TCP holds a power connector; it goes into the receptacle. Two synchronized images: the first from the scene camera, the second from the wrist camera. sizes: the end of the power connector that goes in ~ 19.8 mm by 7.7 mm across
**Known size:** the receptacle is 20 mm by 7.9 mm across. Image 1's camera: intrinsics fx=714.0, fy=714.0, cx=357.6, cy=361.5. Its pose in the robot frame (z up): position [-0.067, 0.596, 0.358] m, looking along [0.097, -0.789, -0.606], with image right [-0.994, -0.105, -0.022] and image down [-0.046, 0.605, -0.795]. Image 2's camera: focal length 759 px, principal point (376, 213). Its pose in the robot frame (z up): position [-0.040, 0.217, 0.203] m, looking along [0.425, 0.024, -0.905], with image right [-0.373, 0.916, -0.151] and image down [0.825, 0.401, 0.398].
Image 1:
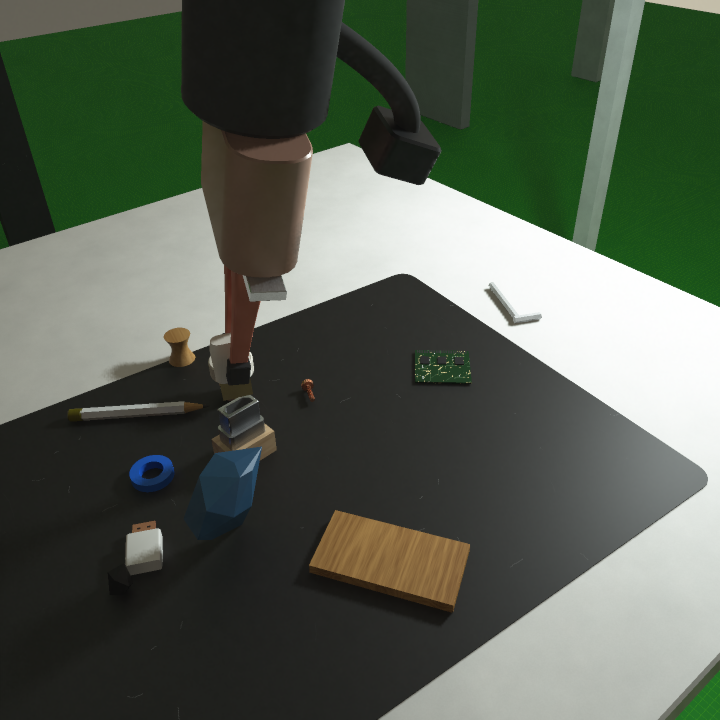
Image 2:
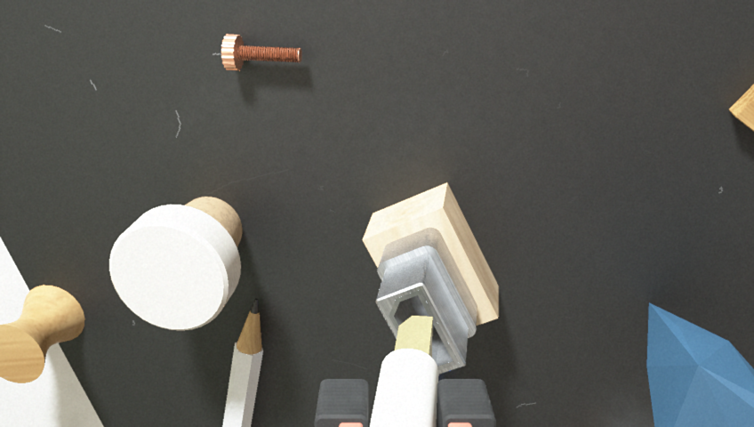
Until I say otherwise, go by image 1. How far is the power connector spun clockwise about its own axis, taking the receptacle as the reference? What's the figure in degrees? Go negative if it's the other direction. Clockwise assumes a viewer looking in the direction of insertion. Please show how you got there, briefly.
Across its tip, its midline runs from (222, 397) to (252, 390)
Matched to the receptacle, that would run from (225, 401) to (249, 387)
So it's rolled about 26° clockwise
Answer: 26
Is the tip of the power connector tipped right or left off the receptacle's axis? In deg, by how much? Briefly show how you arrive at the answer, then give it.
Tip at (237, 394)
30 mm back along its center line: (230, 359)
If it were straight, that would be at (231, 358)
The difference has a component of 1.0 px left
At about 1.59 px/mm, that's 1.0 / 1.59 = 0.6 mm
Its rear end leans asin(0.6 / 30) = 1° that way, so its tip points right
Answer: Right, 1°
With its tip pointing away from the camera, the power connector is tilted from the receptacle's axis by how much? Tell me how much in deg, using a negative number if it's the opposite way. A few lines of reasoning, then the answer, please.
Tip at (237, 394)
30 mm back along its center line: (230, 359)
If it were straight, that would be at (231, 358)
The difference has a component of 0.8 px towards the camera
At about 0.92 px/mm, that's 0.8 / 0.92 = 0.9 mm
Its rear end leans asin(0.9 / 30) = 2° that way, so its tip points away from the camera
Answer: 2
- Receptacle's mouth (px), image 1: (237, 404)
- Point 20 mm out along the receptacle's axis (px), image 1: (234, 381)
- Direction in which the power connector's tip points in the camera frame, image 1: [0.04, 0.77, 0.63]
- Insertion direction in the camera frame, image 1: [0.02, 0.79, 0.61]
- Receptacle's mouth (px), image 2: (420, 333)
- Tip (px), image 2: (415, 351)
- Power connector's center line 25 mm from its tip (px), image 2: (405, 423)
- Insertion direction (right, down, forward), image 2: [0.15, -0.40, 0.91]
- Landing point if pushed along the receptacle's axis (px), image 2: (419, 330)
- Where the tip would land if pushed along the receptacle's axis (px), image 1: (239, 404)
